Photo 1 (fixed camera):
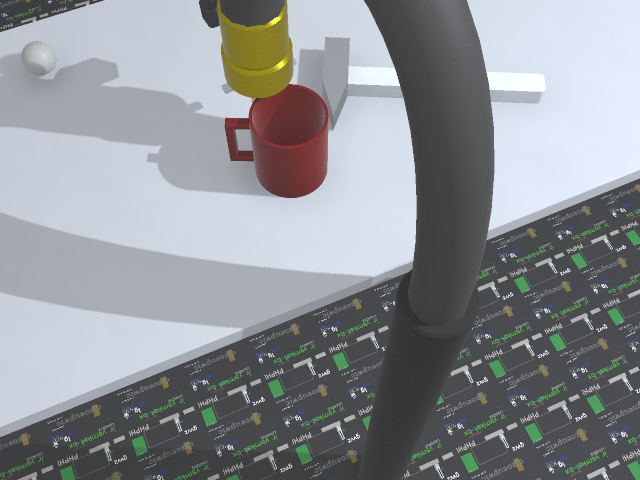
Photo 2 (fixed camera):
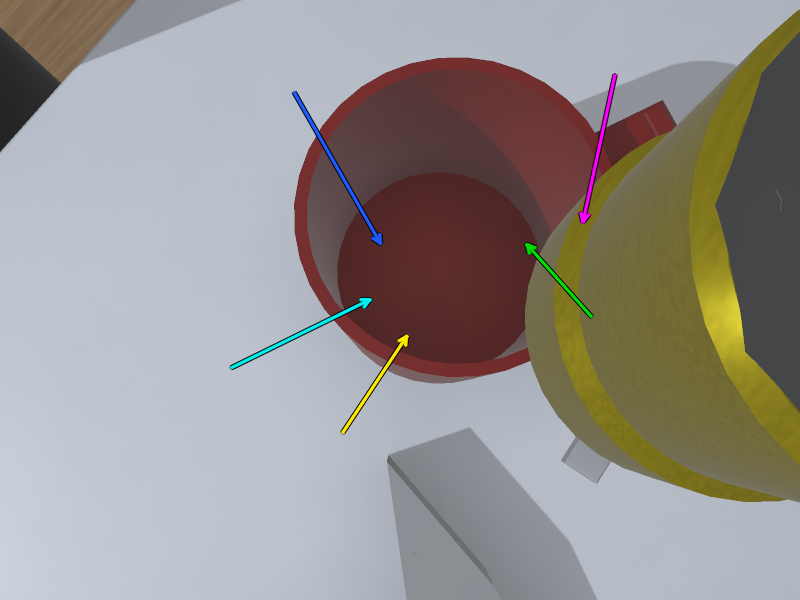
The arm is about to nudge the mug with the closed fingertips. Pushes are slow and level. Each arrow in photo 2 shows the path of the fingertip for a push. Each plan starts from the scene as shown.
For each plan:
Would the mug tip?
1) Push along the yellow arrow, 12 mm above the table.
No
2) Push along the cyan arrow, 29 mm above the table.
No
